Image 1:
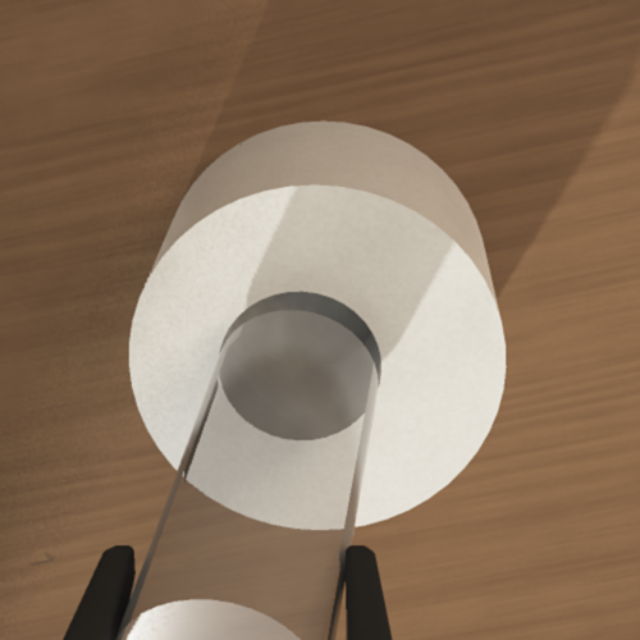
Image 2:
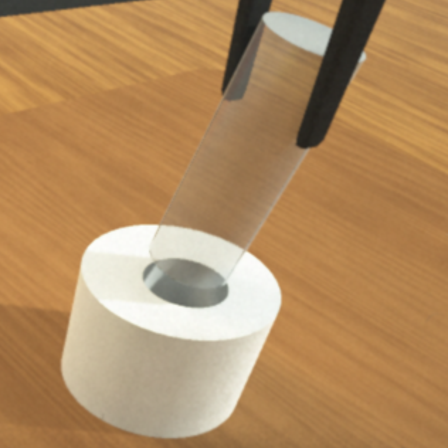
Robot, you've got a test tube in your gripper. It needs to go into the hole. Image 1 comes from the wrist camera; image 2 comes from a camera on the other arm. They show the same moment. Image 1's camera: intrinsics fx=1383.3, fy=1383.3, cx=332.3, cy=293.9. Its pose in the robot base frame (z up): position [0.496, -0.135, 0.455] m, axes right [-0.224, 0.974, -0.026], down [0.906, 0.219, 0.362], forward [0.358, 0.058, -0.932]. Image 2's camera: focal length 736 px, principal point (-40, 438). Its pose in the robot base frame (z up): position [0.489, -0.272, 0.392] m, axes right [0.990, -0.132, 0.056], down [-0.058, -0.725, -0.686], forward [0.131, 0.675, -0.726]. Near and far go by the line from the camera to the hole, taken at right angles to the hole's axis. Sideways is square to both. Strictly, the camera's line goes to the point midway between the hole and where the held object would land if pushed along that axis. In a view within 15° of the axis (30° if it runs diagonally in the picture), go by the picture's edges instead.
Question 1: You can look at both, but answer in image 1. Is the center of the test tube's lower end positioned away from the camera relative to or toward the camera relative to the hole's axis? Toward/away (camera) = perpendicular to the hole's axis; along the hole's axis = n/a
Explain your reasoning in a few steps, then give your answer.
Image 1: leading end at (298, 376), hole at (300, 367)
Image 2: leading end at (187, 264), hole at (185, 282)
Let g be the gap along the axis, d the offset away from image 1's camera, and s the offset to the right in image 1
s ≈ -0.1 mm
In image 1 it looks 1.1 mm out along the axis: 0.41 g + 0.91 d = 1.1
In image 2 it looks 4.2 mm out along the axis: 0.85 g + 0.31 d + 0.43 s = 4.2
Solving: g = 5.4 mm, d = -1.2 mm
=> toward
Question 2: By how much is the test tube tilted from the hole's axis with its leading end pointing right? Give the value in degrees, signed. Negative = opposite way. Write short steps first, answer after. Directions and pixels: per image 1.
Leading end at (298, 376)
30 mm back along its center line: (258, 524)
If it were straight, that would be at (284, 491)
The difference has a component of 21.9 px left
At about 9.15 px/mm, that's 21.9 / 9.15 = 2.4 mm
Its tail end leans asin(2.4 / 30) = 5° that way, so its leading end points right
=> 5
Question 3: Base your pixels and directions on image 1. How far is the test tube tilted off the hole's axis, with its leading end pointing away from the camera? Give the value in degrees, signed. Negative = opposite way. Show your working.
If it were straight, the test tube would be seen about 25° from end-on
It's seen about 34° from end-on
Its tail end leans 34 - 25 = 9° away from the camera, so its leading end points toward the camera
=> -9
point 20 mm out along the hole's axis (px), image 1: (291, 436)
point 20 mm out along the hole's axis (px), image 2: (209, 209)
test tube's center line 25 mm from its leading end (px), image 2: (238, 172)
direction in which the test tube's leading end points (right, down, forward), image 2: [-0.23, 0.64, 0.73]
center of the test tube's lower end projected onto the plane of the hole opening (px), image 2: (181, 282)
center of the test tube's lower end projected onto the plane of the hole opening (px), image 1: (300, 359)
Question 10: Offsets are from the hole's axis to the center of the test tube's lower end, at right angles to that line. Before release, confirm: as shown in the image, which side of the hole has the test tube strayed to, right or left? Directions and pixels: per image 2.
Left
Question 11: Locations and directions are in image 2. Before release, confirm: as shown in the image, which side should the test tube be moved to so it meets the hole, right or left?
Right
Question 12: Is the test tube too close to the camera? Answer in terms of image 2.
Yes.
